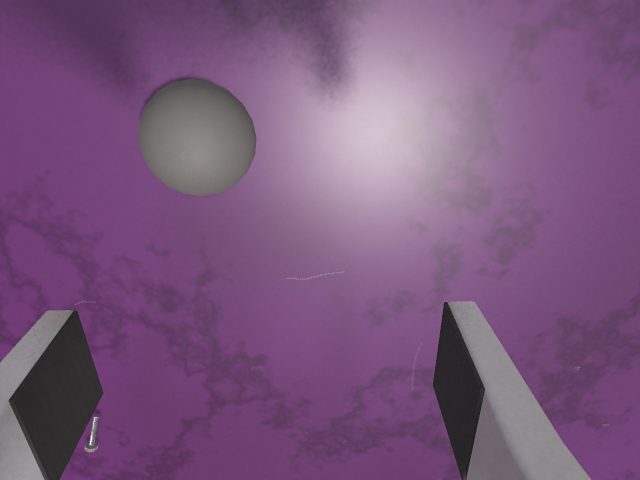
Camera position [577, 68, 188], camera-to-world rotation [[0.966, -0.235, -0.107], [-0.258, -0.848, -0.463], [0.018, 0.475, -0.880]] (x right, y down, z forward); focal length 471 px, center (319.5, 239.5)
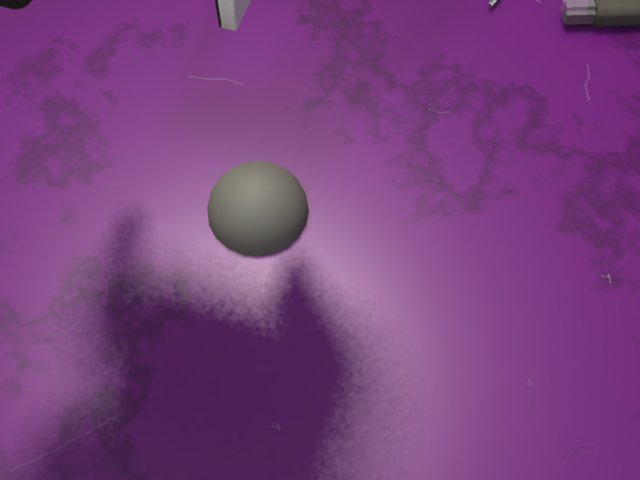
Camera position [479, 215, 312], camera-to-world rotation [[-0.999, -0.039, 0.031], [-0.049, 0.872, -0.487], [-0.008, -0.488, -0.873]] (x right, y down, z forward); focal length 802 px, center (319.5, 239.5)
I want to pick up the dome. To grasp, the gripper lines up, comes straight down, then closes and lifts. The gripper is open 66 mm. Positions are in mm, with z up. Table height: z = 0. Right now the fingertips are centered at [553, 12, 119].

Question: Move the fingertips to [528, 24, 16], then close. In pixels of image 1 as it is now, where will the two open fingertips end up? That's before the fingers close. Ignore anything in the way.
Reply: [128, 154] and [304, 151]

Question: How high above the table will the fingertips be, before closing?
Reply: 16 mm

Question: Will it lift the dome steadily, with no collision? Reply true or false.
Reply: false
